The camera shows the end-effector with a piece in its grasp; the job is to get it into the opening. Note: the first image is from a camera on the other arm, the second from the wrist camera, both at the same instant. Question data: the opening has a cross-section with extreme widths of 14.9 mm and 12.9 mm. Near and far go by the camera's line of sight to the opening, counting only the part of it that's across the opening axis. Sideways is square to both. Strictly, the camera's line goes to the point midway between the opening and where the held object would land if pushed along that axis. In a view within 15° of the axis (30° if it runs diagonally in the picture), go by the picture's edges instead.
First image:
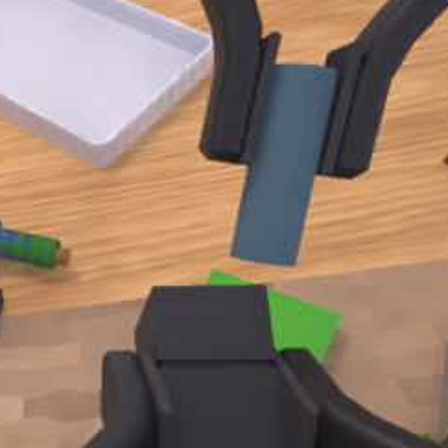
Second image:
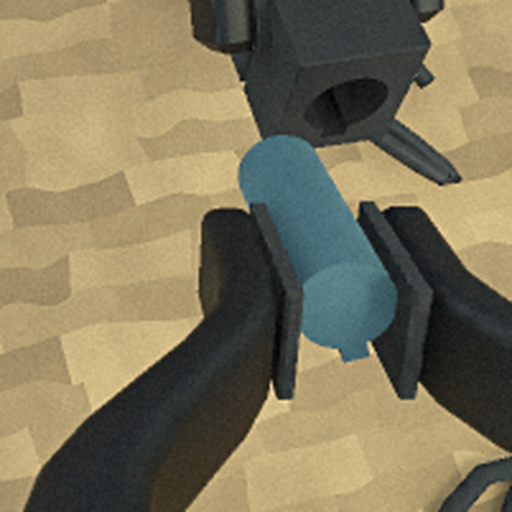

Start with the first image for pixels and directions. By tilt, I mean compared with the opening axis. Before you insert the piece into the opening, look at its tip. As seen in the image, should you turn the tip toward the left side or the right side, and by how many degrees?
The right side, 17 degrees

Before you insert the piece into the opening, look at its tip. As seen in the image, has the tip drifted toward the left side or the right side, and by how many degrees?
The left side, 17 degrees

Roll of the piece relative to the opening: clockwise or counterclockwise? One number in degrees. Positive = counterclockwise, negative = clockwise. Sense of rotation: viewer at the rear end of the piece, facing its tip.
15

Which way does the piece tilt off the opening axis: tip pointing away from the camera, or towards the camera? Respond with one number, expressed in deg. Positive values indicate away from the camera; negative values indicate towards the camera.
28

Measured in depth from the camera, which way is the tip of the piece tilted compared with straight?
Away from the camera
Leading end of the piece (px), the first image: (261, 261)
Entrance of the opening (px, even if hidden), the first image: (194, 308)
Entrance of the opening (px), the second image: (346, 104)
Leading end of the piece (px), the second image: (278, 172)
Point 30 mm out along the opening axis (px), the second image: (420, 275)
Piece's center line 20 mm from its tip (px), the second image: (312, 239)
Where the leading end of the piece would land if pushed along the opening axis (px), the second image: (259, 119)
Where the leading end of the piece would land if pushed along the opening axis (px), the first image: (268, 308)

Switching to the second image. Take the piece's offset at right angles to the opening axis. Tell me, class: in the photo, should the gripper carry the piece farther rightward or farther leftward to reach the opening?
It should carry it farther rightward.

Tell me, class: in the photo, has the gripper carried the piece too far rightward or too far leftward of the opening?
It has carried it too far leftward.
